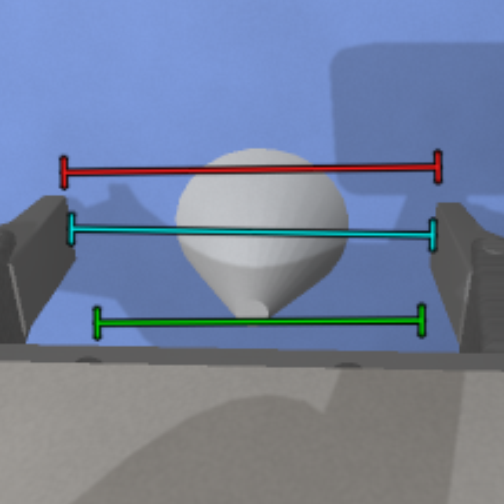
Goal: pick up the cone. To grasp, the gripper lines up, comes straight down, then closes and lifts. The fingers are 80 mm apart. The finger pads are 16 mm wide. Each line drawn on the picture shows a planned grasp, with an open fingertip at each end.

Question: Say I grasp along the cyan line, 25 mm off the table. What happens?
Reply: It slips out as the fingers close.
